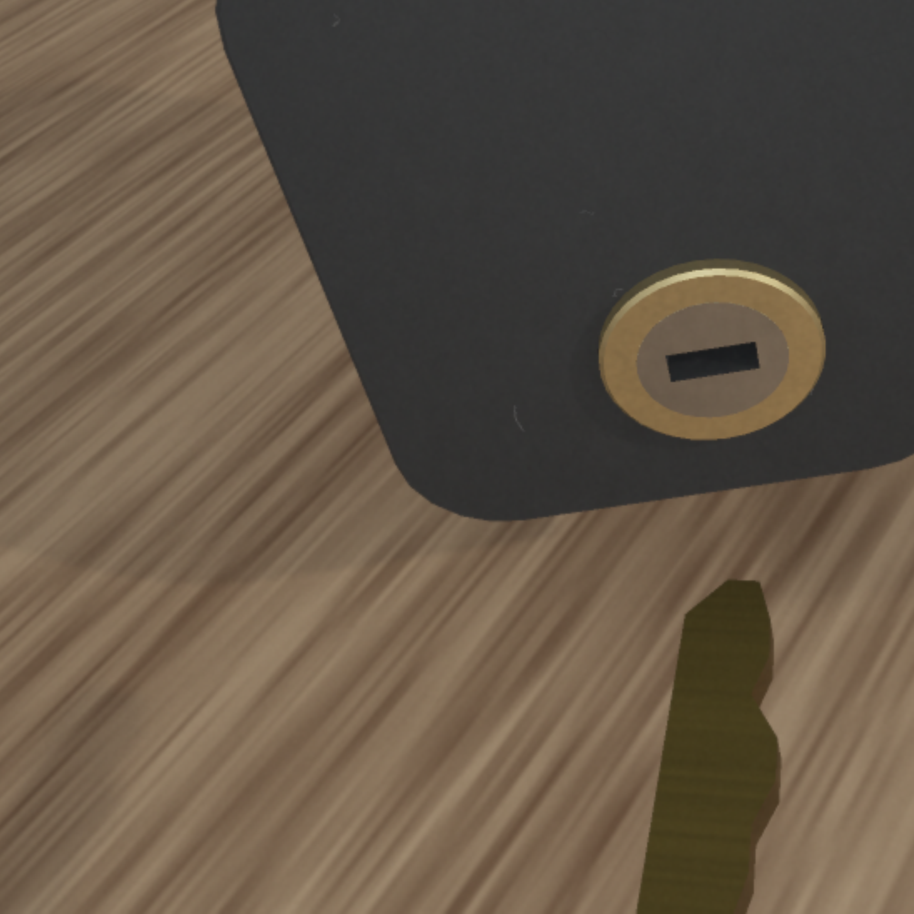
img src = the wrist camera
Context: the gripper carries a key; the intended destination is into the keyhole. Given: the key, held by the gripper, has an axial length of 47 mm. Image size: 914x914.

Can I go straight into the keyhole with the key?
Not yet. Tilt the key's back end 12° right and 3° towards the camera, pivoting on its tip. Shift the key 2 mm away from the camera. Then guide it straight in.
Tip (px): (745, 591)
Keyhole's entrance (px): (712, 361)
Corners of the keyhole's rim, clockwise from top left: (665, 355), (755, 341), (759, 367), (670, 381)
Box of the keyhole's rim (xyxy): [665, 341, 759, 381]
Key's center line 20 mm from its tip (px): (710, 874)
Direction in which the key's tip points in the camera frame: [0.17, -0.66, 0.73]
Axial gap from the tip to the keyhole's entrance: 27 mm
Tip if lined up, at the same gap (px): (745, 614)
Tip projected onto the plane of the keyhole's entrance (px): (712, 340)
